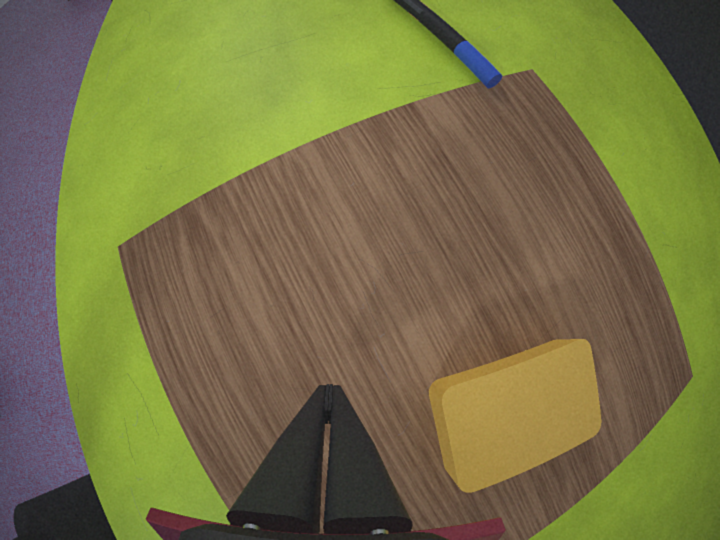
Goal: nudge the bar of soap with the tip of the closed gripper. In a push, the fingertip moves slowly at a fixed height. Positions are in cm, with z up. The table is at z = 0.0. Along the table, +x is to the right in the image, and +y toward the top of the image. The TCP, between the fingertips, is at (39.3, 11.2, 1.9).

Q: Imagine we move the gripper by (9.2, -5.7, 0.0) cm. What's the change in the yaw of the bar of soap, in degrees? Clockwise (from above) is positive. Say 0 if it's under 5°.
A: -33

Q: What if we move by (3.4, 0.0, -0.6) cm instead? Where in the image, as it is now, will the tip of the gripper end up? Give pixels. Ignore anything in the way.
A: (397, 388)

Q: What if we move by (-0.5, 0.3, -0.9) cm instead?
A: (320, 382)
